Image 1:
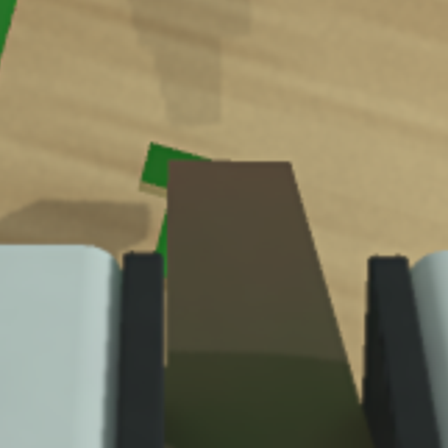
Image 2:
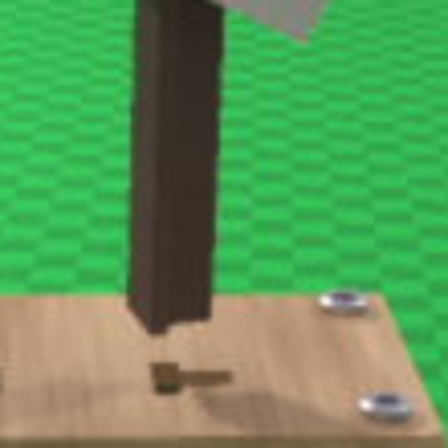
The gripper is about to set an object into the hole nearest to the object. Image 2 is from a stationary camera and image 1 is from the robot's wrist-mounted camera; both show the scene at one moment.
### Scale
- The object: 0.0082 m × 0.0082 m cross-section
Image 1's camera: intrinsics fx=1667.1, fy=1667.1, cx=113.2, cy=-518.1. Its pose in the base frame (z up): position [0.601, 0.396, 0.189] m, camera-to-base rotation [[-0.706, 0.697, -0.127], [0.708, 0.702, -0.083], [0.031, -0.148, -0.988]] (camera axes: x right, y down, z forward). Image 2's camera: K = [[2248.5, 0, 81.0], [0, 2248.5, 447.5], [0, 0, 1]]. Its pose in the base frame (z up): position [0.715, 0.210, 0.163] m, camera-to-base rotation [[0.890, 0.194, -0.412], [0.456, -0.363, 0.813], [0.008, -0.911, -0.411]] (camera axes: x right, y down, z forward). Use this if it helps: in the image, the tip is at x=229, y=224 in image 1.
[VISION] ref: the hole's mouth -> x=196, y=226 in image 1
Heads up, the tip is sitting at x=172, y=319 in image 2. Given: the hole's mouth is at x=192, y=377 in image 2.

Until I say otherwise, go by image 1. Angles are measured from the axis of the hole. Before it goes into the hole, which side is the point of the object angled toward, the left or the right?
It's angled toward the right.
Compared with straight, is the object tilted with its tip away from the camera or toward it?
It's tilted with its tip away from the camera.
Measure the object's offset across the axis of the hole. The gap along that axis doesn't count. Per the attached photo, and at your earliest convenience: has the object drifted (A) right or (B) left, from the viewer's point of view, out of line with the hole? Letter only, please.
A
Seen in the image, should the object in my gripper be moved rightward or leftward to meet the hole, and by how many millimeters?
Leftward, 2 mm
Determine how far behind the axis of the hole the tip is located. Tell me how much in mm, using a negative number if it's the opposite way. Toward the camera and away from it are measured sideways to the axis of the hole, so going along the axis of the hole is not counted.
-1
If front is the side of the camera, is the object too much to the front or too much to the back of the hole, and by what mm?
Too much to the front, 1 mm.
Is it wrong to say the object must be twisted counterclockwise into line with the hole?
Yes
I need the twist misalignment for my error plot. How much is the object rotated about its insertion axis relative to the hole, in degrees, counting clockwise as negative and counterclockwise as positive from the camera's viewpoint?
15°
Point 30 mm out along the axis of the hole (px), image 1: x=241, y=392
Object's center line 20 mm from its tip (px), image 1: x=241, y=323
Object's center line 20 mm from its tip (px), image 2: x=177, y=153
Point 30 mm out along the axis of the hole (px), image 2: x=200, y=123
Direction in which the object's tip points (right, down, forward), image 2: [-0.01, 0.88, 0.47]
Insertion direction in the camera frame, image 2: [-0.01, 0.91, 0.41]
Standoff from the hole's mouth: 7 mm
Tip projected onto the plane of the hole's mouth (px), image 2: x=170, y=374
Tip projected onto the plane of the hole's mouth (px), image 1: x=220, y=196
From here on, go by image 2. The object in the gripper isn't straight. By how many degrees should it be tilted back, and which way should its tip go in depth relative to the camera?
4°, tip toward the camera
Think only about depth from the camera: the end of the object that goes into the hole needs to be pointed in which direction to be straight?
Toward the camera
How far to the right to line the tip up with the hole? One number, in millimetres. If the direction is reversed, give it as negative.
2
